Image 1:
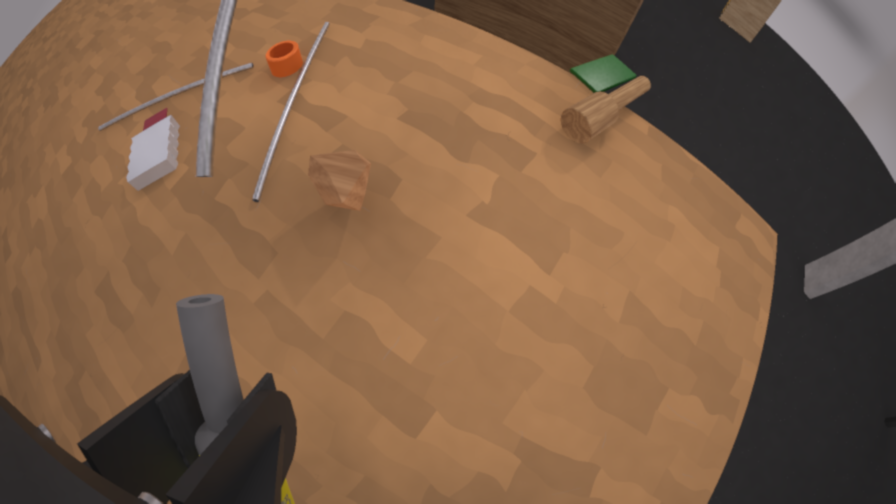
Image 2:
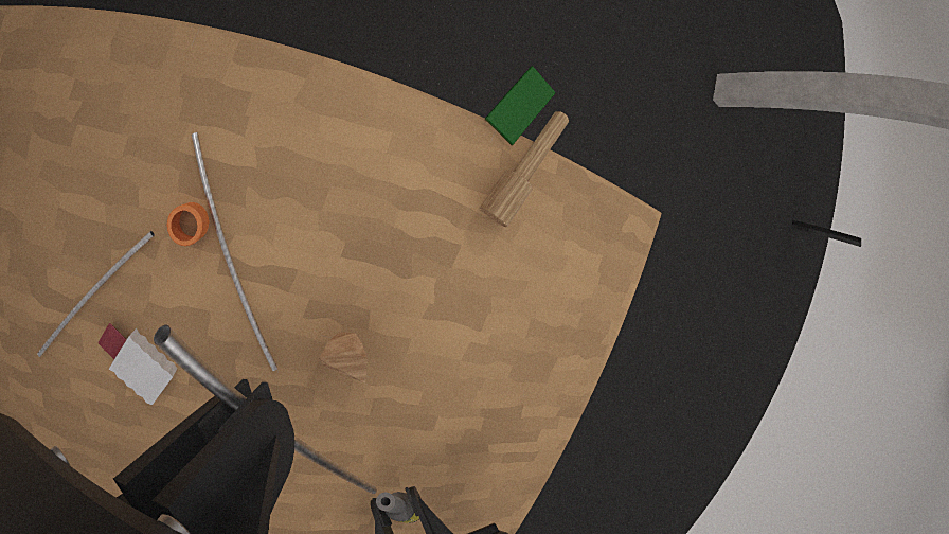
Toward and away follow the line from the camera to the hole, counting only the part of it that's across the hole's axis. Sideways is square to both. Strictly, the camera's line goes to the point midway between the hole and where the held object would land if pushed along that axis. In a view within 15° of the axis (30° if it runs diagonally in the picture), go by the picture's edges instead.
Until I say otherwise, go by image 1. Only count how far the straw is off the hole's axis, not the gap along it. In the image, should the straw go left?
Yes

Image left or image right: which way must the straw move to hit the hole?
Image left

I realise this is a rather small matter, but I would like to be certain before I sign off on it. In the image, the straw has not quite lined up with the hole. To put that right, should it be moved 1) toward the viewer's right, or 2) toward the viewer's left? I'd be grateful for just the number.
2

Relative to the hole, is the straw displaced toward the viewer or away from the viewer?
Away from the viewer

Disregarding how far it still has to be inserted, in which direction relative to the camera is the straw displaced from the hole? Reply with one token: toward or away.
away
